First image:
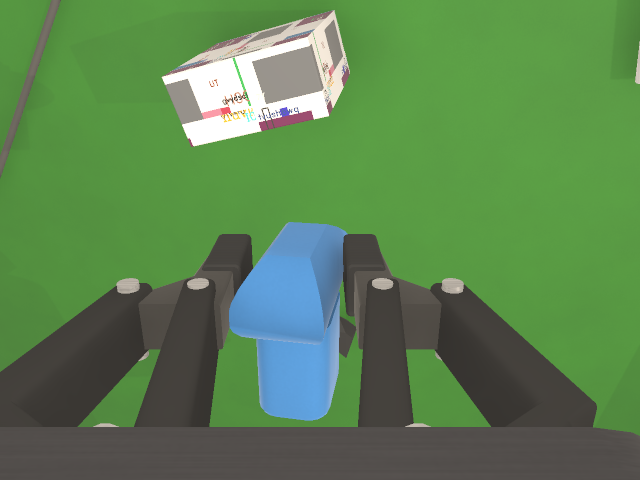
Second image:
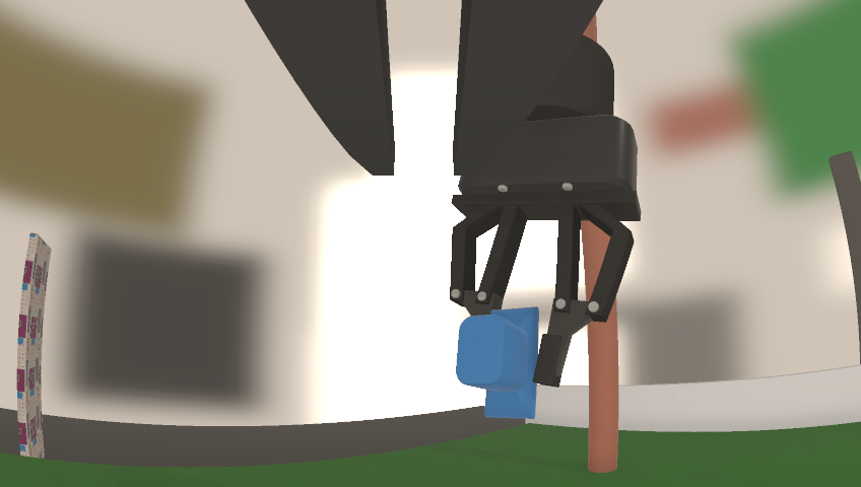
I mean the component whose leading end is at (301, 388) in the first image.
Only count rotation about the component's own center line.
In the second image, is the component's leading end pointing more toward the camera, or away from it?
toward

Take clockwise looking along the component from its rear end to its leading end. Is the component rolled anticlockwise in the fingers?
no
